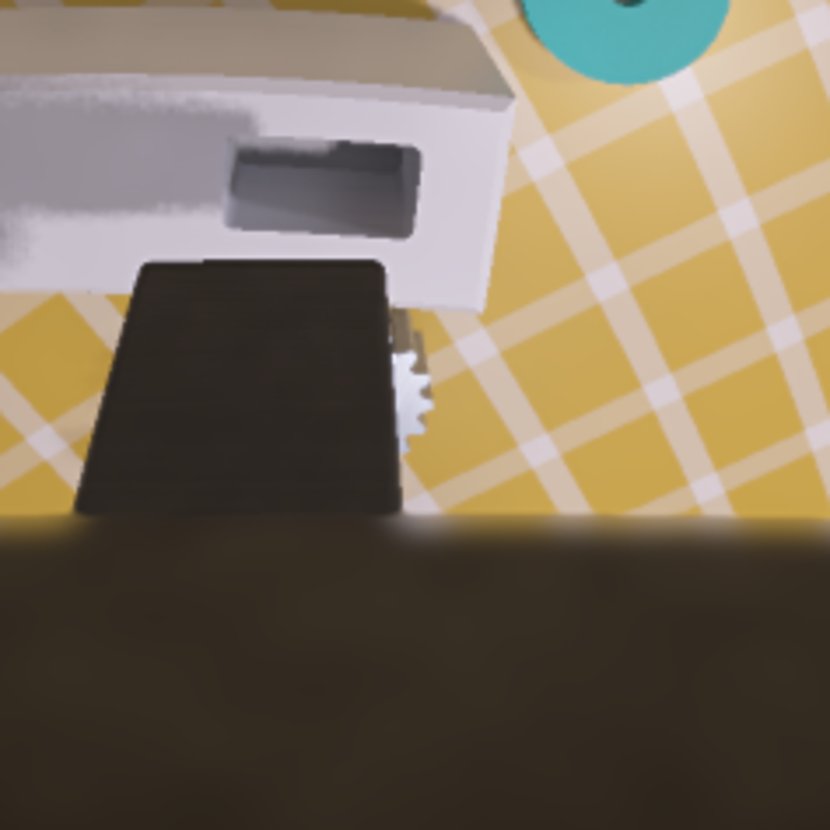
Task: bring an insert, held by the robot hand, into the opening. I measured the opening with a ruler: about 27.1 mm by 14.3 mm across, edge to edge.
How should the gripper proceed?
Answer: Swing the insert's rear end 5° to the near side, pivoting on its tip. Turn it 4° clockwise, as seen from its rear end. Move the insert 6 mm right and 2 mm to the near side. Then guide it straight in.
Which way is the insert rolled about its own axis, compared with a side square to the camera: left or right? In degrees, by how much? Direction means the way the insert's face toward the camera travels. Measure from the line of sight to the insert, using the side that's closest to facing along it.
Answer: Left, 7°
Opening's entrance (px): [320, 187]
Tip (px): [262, 313]
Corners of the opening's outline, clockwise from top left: [223, 134], [423, 146], [412, 240], [221, 229]
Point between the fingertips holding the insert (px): [226, 654]
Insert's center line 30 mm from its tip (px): [245, 494]
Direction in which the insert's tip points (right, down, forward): [0.01, -0.73, 0.68]
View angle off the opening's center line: 20°
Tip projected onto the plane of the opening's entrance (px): [276, 198]
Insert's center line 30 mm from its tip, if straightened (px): [245, 470]
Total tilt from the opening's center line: 5°
